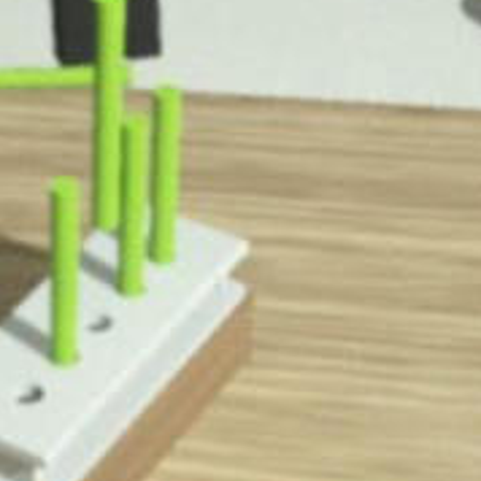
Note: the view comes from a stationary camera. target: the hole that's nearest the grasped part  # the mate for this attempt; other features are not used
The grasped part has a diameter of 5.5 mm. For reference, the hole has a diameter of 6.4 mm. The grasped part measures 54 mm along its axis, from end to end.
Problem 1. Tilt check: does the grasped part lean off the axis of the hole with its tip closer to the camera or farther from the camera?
Farther
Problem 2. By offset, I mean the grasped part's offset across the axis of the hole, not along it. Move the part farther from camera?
No
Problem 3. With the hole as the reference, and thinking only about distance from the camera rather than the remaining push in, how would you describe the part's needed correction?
Closer to the camera
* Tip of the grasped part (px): (104, 222)
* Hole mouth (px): (97, 322)
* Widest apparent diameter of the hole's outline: 31 px
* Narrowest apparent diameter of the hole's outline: 19 px
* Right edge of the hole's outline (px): (113, 322)
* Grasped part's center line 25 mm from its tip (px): (106, 121)
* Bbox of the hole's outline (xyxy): [82, 312, 113, 332]
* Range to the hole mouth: 44.4 cm
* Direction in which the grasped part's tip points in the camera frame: [0.02, 0.84, 0.54]
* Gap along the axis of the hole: 20.9 mm
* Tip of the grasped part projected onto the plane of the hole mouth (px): (102, 305)
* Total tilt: 2 degrees
